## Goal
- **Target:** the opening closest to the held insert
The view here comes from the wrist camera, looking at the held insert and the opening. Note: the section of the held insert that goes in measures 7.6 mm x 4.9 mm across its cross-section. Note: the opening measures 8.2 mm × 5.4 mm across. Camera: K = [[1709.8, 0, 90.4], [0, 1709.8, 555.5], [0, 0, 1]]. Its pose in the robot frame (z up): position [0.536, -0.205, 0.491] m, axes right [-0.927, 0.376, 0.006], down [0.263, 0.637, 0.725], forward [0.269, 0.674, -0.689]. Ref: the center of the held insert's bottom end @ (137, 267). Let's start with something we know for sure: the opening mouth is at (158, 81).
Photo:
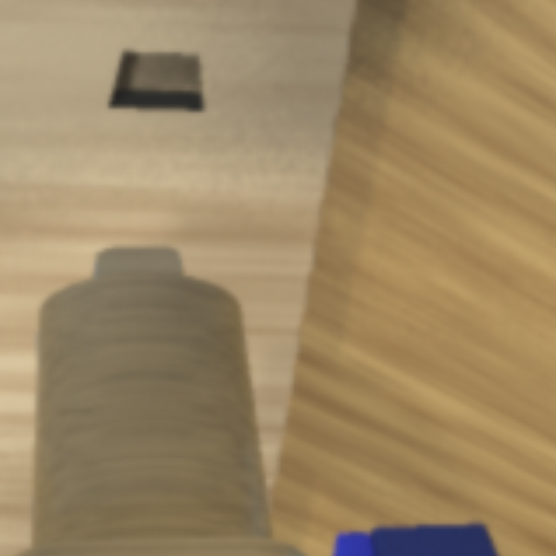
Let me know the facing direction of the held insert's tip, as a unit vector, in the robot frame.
[0.04, 0.11, -0.99]

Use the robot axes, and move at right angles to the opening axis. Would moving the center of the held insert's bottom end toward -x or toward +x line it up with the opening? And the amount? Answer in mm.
-x, 2 mm

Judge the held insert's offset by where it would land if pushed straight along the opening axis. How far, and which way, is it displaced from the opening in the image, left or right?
2 mm left

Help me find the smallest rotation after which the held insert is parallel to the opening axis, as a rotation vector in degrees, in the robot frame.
[-6, 3, 0]

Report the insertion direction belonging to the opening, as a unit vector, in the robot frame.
[0.00, 0.00, -1.00]

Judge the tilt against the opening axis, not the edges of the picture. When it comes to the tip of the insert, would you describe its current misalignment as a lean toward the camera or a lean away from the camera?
Away

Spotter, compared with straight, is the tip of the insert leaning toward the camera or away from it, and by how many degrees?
Away from the camera, 7°

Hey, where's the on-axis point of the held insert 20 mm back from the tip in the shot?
(146, 427)

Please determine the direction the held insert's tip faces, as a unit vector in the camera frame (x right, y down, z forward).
[-0.01, -0.64, 0.77]

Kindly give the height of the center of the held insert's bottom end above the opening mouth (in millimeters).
25 mm

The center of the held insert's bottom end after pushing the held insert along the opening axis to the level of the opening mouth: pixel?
(129, 82)

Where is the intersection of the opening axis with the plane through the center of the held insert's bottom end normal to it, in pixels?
(170, 267)

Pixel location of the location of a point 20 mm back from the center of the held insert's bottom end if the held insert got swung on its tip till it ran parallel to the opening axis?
(145, 455)
